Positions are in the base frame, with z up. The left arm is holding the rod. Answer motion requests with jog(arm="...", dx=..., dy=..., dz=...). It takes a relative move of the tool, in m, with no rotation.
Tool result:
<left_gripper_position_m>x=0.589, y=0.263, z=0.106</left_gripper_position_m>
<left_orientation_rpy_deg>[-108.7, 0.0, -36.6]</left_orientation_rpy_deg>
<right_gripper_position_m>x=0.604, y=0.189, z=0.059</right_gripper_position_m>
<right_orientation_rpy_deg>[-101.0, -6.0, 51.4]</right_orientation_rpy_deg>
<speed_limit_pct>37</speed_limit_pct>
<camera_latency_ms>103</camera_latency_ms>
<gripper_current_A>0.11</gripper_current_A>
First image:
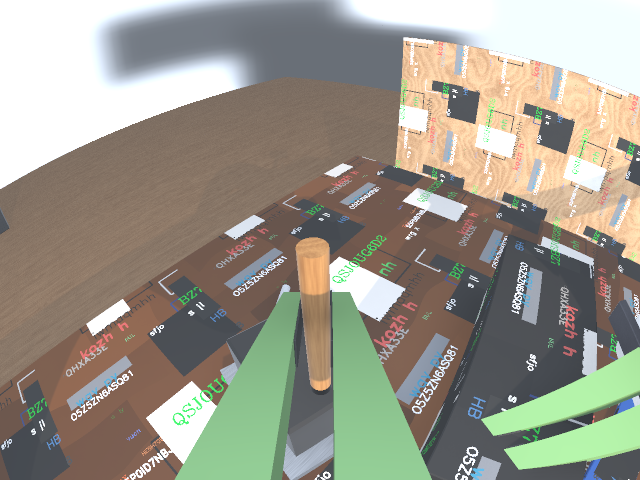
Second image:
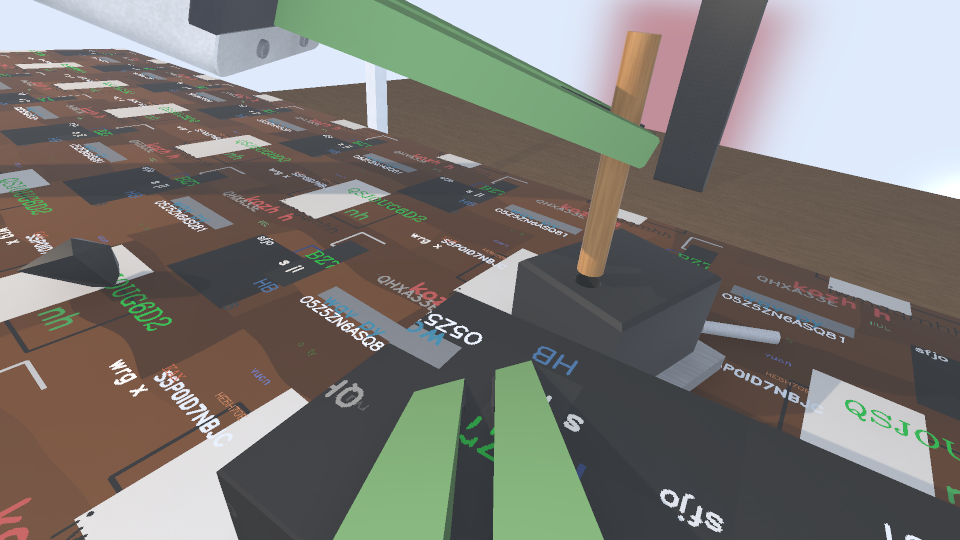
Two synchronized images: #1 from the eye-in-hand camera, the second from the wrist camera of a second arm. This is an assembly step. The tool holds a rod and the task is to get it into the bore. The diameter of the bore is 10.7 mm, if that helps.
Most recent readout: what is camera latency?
103 ms

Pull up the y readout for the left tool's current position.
0.263
